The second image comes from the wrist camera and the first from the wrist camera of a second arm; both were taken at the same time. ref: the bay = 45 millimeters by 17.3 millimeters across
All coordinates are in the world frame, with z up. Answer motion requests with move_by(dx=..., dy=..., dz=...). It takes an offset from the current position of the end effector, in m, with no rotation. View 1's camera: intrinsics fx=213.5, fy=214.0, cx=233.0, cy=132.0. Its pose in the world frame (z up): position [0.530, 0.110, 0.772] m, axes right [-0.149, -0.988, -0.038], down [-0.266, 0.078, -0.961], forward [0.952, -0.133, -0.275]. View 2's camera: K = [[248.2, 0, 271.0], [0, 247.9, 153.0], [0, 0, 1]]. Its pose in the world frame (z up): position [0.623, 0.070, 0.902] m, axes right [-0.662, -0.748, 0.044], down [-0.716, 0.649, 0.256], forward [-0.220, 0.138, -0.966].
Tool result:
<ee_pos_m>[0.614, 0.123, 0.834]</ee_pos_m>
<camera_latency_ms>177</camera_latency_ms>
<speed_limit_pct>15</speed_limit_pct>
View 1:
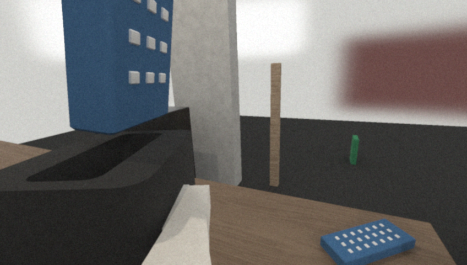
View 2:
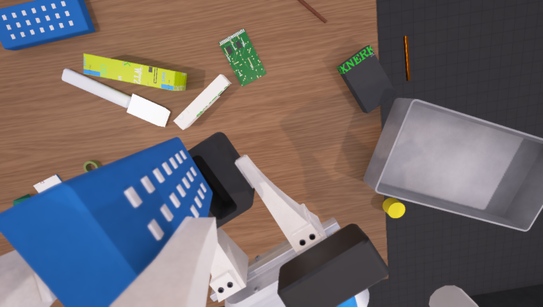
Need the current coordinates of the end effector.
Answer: [0.614, 0.123, 0.834]
